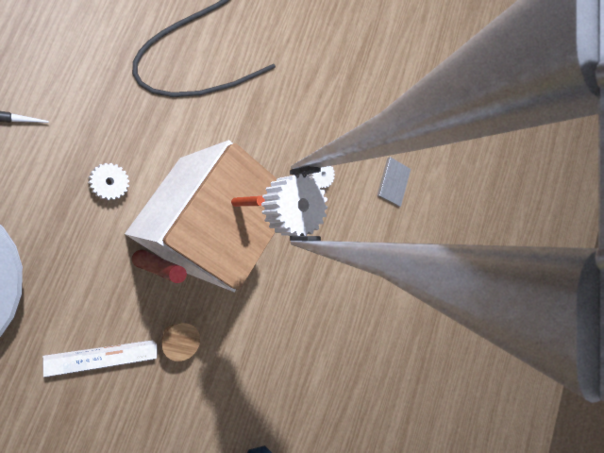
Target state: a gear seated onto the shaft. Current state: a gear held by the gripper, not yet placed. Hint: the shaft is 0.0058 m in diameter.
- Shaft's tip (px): [261, 200]
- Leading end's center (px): [286, 206]
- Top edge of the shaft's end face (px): [260, 195]
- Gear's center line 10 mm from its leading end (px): [298, 205]
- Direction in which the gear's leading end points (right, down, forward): [-0.57, 0.00, 0.82]
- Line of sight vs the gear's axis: 33 degrees
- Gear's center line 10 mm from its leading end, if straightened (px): [297, 206]
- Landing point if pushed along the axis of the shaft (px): [249, 207]
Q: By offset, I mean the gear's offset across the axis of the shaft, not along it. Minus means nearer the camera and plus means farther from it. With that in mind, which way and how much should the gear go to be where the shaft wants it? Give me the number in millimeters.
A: +7.7 mm
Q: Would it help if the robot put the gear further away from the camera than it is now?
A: Yes
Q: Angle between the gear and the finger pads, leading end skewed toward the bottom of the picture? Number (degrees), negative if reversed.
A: 0
